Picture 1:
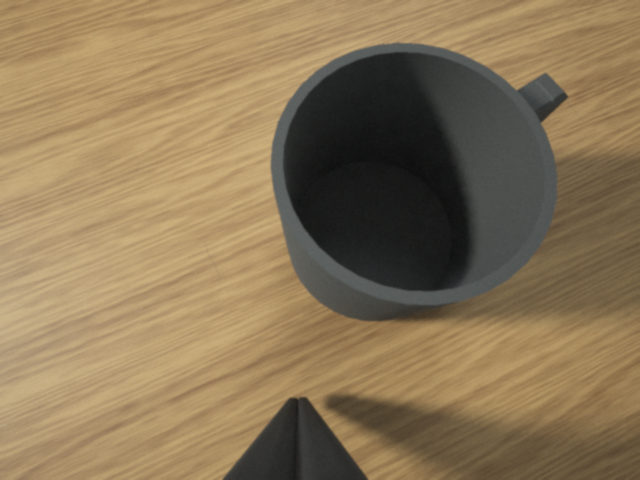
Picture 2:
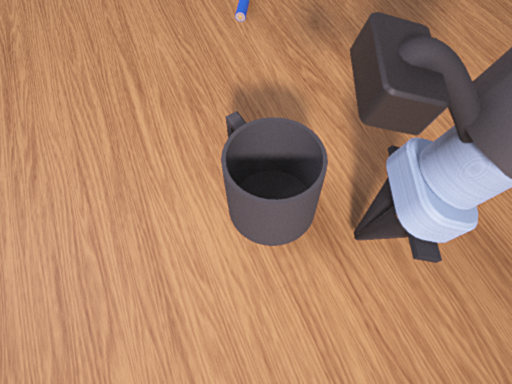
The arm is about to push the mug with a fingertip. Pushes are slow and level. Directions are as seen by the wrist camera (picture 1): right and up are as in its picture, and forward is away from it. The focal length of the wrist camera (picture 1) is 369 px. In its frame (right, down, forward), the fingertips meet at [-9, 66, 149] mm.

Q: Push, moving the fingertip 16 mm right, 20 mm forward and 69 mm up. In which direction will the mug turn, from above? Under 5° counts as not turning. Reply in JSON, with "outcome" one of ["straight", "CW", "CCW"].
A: {"outcome": "CW"}

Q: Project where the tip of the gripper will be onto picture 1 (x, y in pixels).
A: [334, 232]

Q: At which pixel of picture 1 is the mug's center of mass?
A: [395, 206]

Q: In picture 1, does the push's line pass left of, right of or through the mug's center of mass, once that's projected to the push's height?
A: Left of it
